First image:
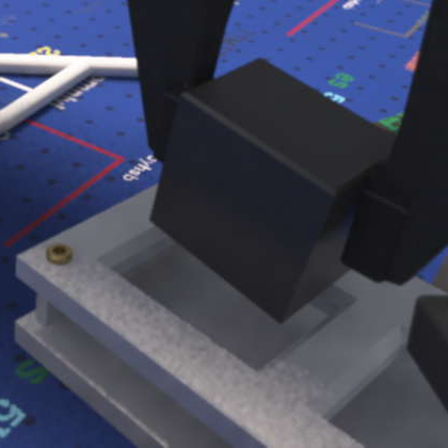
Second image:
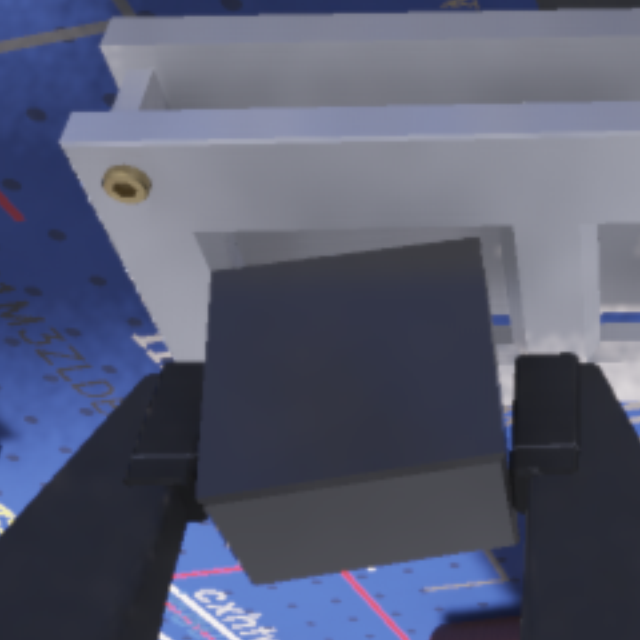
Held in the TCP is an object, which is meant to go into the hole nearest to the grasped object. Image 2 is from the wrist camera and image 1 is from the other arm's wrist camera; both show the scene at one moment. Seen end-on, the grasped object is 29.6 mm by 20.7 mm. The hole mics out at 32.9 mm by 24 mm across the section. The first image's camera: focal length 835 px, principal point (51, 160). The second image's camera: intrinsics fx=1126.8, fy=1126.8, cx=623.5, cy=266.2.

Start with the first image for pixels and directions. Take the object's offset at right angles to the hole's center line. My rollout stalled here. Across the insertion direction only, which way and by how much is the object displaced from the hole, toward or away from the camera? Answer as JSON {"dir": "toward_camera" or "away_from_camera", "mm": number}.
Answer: {"dir": "away_from_camera", "mm": 4.6}

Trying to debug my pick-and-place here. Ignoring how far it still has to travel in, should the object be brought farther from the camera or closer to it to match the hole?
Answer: Closer

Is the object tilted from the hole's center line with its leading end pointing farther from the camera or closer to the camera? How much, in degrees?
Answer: 5.9 deg farther
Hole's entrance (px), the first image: (223, 278)
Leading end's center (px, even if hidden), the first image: (247, 247)
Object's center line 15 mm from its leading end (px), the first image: (270, 184)
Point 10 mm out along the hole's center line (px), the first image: (232, 233)
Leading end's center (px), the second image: (363, 303)
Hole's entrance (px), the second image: (374, 303)
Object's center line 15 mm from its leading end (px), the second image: (367, 411)
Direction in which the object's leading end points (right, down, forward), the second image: [-0.17, -0.78, 0.61]
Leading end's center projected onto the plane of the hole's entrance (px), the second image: (367, 275)
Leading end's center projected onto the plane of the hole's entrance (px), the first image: (243, 266)

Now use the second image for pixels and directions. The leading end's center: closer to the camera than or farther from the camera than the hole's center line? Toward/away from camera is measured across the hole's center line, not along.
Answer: Closer

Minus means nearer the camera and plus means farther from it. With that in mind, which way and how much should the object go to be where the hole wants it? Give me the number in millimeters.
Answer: +5.4 mm
